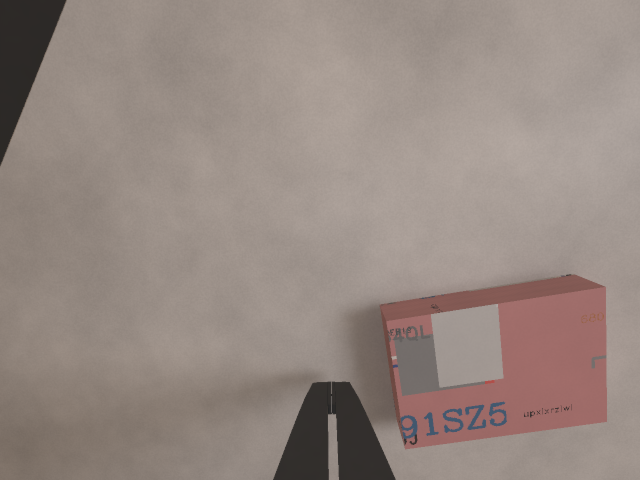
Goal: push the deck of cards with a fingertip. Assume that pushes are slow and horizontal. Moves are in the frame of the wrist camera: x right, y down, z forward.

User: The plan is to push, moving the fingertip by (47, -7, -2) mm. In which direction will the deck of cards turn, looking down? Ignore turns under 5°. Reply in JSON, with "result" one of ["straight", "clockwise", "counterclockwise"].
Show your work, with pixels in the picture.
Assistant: The push goes from (331, 385) to (435, 371).
In the picture, it goes mostly right.
The center of mass is at (489, 361).
The push's line passes through the center of mass.
Pushing right, through the center of mass, slides it with almost no turn.
Answer: {"result": "straight"}
